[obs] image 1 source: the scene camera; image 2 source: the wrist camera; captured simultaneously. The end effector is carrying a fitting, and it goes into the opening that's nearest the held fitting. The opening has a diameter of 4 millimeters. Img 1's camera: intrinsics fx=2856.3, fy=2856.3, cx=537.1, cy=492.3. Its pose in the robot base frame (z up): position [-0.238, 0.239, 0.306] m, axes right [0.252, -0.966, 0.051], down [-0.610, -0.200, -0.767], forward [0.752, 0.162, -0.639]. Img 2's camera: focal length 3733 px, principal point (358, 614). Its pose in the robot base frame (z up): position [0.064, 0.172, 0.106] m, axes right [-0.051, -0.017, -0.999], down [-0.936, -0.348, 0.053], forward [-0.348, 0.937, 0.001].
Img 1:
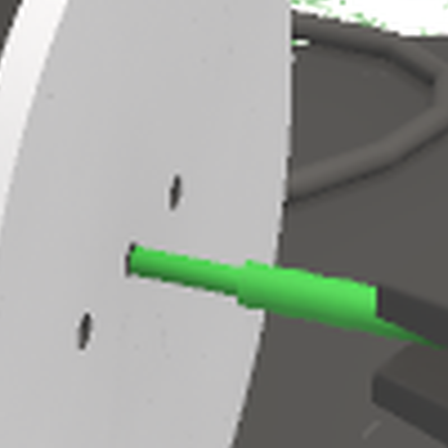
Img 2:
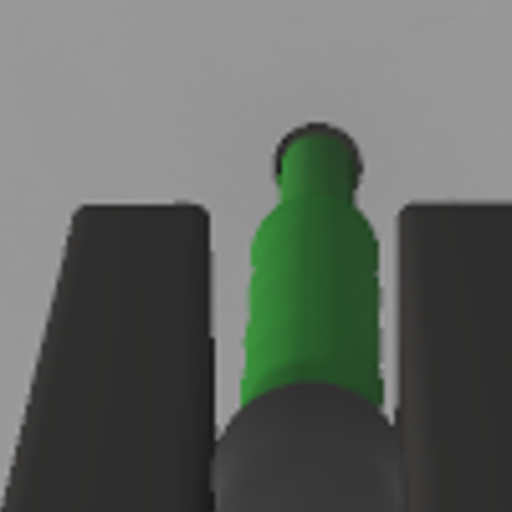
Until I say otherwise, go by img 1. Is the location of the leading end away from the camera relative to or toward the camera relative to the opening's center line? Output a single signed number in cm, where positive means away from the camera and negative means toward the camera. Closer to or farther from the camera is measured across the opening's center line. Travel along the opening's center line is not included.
0.00
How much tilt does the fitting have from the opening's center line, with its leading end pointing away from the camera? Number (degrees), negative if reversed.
2
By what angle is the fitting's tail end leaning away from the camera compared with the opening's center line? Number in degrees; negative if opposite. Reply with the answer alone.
-2
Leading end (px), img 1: (135, 260)
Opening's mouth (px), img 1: (131, 260)
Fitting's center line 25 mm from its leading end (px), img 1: (333, 301)
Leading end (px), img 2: (317, 169)
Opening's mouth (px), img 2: (317, 167)
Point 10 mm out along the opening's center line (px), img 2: (319, 219)
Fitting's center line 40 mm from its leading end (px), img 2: (310, 458)
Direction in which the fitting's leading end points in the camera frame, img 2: [0.00, -0.38, 0.92]
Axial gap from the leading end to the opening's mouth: 0.05 cm
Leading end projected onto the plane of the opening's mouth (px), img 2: (317, 167)
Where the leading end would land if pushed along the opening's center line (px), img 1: (131, 259)
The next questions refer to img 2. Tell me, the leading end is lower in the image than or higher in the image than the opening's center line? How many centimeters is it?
0.00 cm
